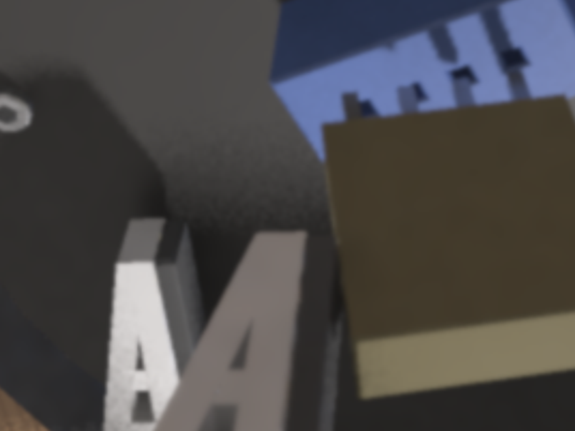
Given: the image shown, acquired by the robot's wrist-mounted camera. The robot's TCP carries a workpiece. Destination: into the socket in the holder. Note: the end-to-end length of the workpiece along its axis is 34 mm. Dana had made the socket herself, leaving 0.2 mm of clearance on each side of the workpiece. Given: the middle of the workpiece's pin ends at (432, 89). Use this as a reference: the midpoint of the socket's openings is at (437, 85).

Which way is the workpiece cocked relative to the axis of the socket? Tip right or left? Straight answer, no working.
Left
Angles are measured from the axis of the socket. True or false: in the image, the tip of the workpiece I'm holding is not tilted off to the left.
False
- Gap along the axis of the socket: 1.6 mm
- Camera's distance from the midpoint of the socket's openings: 14.0 cm
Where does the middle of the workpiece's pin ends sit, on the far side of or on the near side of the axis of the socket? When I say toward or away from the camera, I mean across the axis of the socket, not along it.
Near side
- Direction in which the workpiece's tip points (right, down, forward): [-0.16, -0.52, 0.84]
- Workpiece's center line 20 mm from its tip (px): (469, 227)
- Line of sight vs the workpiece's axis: 35 degrees
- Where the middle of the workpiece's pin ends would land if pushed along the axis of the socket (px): (432, 78)
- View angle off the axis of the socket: 39 degrees
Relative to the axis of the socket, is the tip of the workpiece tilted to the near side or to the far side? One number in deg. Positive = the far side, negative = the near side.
5
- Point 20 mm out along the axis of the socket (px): (434, 240)
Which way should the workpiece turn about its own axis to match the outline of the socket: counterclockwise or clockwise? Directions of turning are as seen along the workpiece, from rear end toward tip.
Counterclockwise
